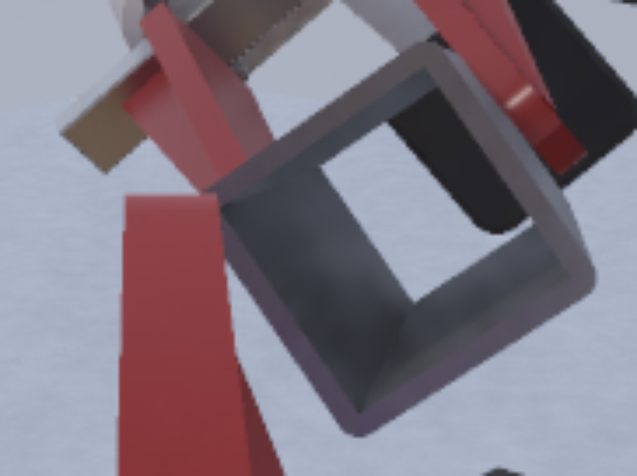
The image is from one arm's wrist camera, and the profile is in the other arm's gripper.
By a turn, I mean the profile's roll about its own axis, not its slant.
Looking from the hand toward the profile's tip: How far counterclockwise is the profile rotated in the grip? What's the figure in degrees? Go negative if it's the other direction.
5
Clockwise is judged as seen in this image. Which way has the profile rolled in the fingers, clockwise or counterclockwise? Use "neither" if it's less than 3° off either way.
clockwise
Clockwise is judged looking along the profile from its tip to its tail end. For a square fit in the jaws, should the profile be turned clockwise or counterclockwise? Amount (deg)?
5° counterclockwise
